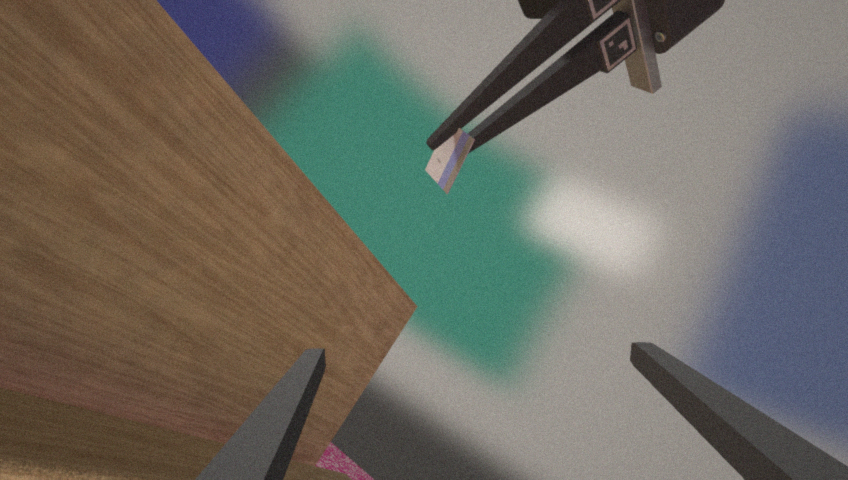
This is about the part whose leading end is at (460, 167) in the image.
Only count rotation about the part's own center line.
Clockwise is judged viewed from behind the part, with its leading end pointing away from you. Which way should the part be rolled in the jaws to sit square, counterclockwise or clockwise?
counterclockwise

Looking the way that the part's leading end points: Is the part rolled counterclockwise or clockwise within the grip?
clockwise
